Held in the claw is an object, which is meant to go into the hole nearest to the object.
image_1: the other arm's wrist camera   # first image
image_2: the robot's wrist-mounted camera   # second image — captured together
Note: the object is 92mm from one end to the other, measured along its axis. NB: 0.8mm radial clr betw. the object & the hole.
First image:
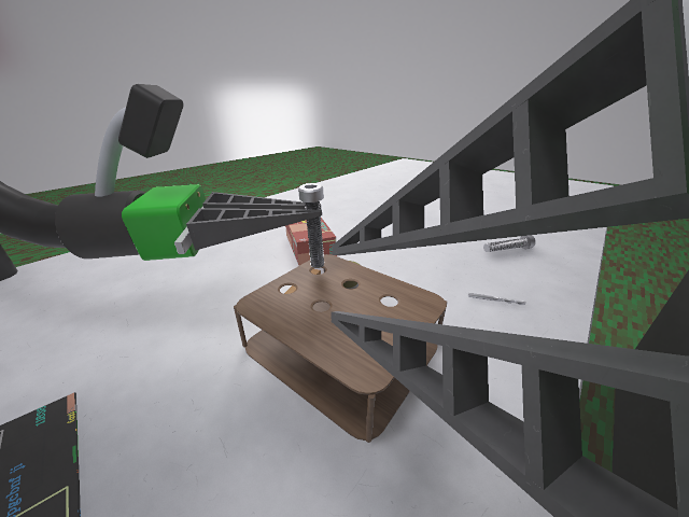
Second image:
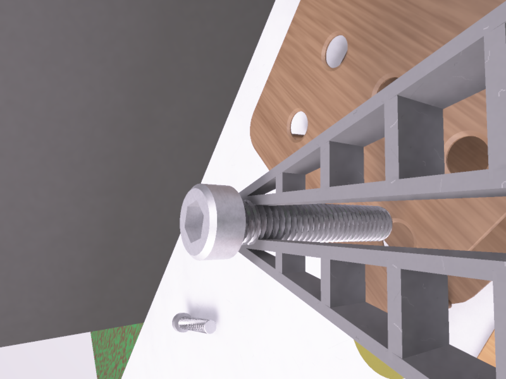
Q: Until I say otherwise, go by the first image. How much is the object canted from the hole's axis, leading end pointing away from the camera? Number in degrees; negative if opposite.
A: 2
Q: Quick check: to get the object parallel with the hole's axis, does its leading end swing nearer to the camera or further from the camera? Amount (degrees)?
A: nearer, 2 degrees
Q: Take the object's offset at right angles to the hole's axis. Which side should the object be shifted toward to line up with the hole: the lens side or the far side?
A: the far side
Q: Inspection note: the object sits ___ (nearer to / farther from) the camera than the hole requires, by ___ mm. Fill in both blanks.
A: Nearer to, 9 mm
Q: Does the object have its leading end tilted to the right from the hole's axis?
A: yes
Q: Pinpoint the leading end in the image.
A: [317, 264]
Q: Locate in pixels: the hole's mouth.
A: [318, 269]
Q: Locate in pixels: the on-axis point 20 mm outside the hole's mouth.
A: [317, 255]
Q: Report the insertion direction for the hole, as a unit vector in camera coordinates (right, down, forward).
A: [0.01, 0.87, 0.49]
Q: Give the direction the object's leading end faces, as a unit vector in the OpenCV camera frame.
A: [0.03, 0.85, 0.53]
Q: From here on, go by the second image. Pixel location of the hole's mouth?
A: [396, 241]
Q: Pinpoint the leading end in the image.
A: [378, 223]
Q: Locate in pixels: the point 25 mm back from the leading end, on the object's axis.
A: [339, 223]
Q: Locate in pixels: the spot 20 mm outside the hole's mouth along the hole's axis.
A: [366, 244]
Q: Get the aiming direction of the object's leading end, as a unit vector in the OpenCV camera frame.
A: [0.83, 0.05, 0.56]
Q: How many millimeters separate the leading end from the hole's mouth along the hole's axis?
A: 12 mm
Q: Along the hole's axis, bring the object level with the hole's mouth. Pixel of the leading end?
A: [396, 222]
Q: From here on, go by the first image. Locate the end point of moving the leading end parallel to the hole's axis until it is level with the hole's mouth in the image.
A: [318, 273]
